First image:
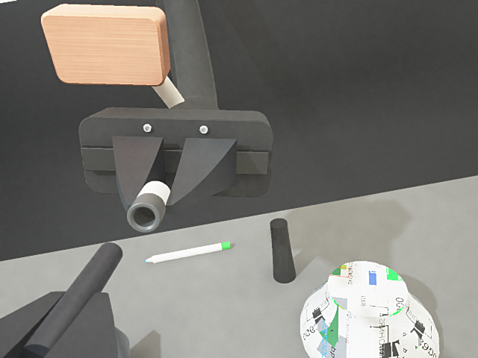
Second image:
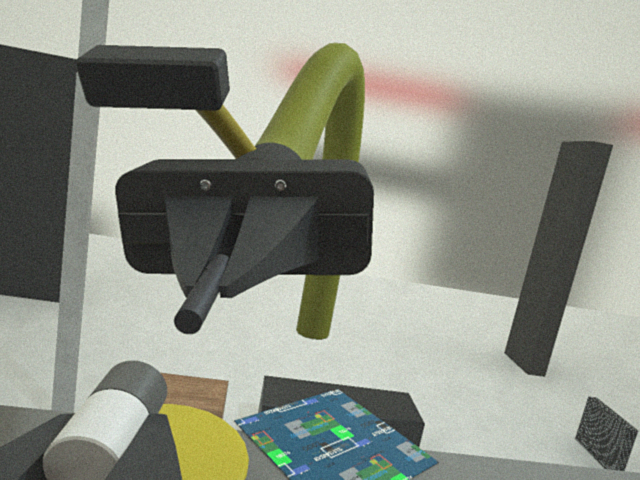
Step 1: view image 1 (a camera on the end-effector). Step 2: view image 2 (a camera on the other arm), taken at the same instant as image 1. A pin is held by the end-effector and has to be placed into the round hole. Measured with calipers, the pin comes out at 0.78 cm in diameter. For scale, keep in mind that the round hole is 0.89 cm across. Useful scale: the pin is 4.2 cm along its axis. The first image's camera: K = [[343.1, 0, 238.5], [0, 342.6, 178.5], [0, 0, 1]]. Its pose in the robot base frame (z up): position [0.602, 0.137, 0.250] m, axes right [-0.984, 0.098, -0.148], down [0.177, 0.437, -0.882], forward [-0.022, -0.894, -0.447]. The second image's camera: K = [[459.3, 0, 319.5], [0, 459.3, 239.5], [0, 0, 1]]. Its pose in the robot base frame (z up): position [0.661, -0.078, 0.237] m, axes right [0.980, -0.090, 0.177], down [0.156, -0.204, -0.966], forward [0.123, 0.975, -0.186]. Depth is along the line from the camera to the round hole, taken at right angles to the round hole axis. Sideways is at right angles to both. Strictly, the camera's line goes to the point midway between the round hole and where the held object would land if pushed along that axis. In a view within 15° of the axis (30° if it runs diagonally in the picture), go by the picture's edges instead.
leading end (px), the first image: (110, 252)
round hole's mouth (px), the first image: (143, 218)
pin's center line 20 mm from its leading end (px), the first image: (84, 291)
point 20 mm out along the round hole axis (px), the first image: (129, 245)
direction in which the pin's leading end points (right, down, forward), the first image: [0.00, -0.32, 0.95]
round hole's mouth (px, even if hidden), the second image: (136, 386)
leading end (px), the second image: (187, 322)
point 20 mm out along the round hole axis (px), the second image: (166, 341)
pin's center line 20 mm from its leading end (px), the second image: (206, 290)
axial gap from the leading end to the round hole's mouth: 27 mm
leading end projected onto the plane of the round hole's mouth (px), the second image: (152, 380)
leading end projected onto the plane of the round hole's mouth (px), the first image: (134, 214)

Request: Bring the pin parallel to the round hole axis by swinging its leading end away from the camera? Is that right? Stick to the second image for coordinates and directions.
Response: no

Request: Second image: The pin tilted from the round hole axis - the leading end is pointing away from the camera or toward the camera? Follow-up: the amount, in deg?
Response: 2 deg away

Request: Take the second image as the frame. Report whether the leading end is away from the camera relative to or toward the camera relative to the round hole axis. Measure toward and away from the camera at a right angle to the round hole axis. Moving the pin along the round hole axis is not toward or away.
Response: toward

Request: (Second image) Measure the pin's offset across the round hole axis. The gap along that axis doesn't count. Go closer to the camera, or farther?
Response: Farther.

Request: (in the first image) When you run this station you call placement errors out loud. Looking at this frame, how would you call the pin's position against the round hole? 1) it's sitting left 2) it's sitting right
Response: 1

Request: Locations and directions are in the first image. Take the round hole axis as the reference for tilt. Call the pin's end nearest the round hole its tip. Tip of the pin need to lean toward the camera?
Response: Yes

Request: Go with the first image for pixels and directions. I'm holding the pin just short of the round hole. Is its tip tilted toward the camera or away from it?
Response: Away from the camera.
